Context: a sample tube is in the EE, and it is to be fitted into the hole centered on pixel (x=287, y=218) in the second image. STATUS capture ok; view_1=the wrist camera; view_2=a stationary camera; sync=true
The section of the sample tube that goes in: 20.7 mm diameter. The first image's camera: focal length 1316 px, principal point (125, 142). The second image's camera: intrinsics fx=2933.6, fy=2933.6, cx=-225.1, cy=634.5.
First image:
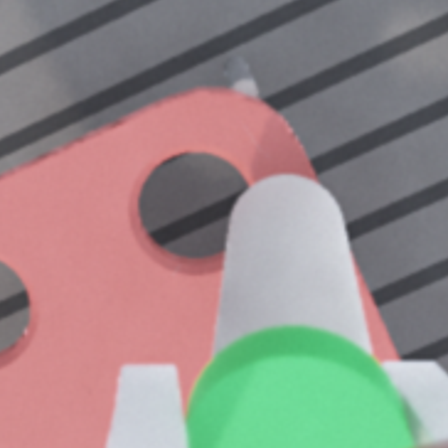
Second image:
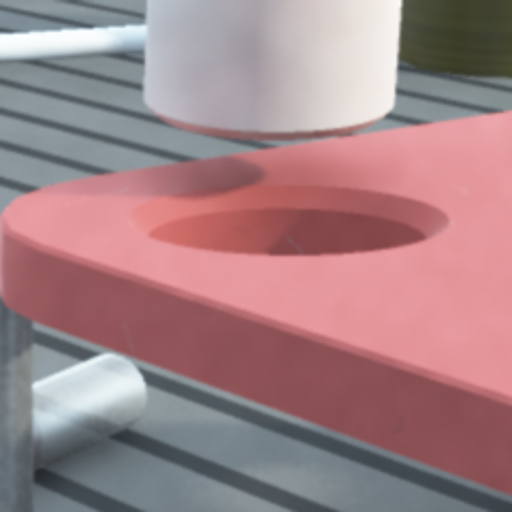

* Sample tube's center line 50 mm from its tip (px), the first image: (289, 312)
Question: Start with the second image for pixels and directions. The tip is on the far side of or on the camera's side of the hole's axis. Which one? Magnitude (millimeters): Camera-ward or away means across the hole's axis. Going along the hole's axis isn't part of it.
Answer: Far side, 16.5 mm
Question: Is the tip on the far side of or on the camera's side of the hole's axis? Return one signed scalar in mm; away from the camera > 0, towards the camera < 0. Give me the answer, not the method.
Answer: +16.5
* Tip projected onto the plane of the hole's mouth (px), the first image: (283, 222)
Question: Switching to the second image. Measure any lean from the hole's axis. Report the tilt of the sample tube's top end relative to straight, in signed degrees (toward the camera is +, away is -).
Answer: +4°
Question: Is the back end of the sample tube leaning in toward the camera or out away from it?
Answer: toward
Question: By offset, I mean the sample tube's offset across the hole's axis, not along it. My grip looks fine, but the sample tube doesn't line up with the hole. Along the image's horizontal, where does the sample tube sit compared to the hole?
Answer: To the left of it.
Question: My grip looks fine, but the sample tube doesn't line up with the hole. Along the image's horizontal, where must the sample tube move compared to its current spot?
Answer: To the right of it.
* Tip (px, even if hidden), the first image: (286, 229)
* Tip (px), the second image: (267, 111)
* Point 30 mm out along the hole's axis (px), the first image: (198, 251)
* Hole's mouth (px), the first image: (195, 210)
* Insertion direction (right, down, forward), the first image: [0.04, -0.18, 0.98]
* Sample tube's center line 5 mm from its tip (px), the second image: (270, 52)
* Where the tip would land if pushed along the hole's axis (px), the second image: (265, 175)
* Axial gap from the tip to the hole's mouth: 5.4 mm
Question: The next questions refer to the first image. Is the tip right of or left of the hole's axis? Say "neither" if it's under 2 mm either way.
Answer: Right
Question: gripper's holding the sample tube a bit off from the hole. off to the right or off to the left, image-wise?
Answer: to the right
